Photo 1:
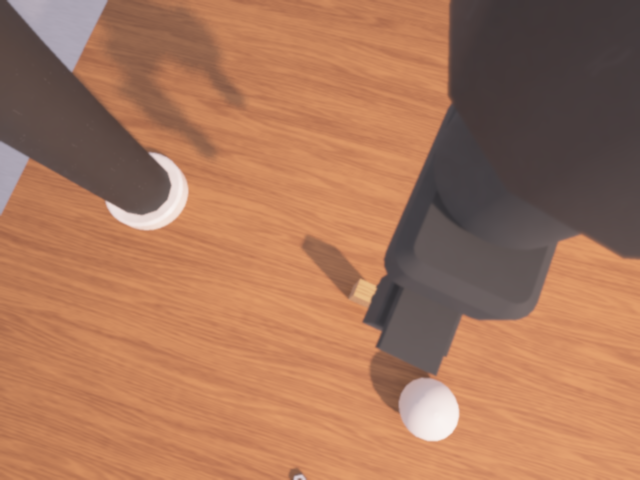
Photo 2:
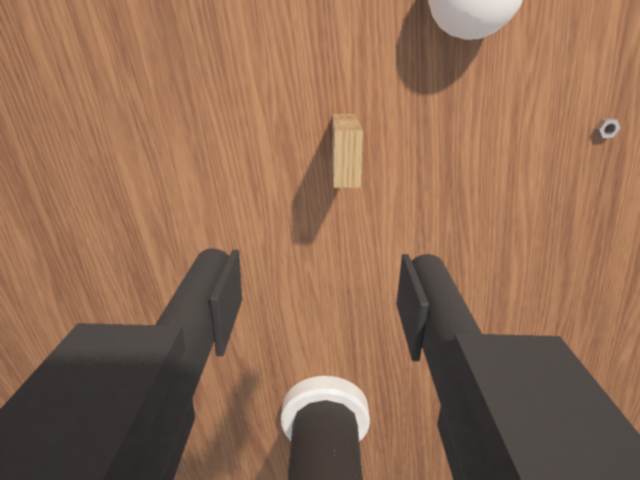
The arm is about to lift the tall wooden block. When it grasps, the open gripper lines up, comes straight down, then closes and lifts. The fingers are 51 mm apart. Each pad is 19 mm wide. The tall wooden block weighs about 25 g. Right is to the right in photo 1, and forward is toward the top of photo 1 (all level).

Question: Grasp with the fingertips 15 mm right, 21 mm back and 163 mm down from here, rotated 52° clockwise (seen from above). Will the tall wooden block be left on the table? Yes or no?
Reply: Yes
